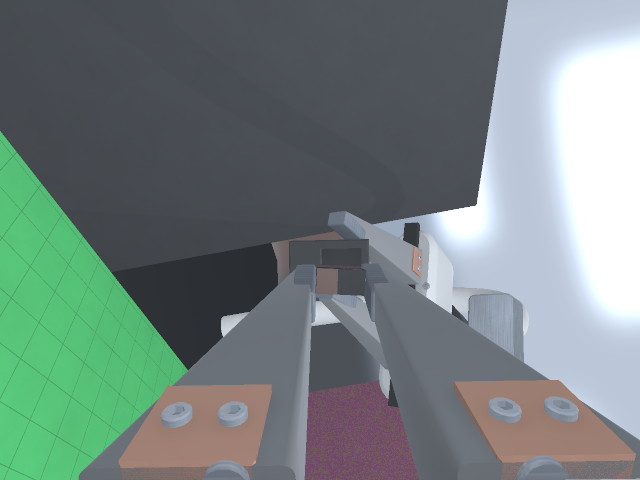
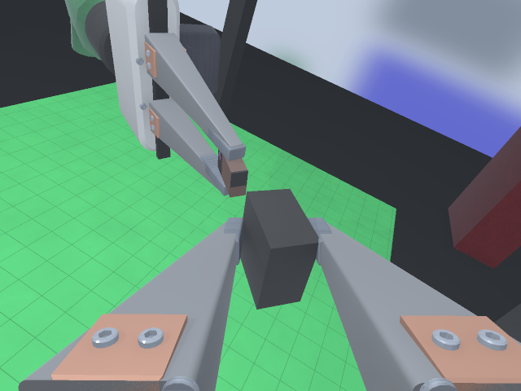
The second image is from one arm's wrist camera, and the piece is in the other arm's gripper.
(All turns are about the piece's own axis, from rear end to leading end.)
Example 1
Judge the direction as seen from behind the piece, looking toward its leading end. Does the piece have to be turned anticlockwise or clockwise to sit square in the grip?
Anticlockwise

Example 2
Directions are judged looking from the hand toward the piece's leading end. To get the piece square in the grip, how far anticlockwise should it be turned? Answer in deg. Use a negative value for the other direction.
+4
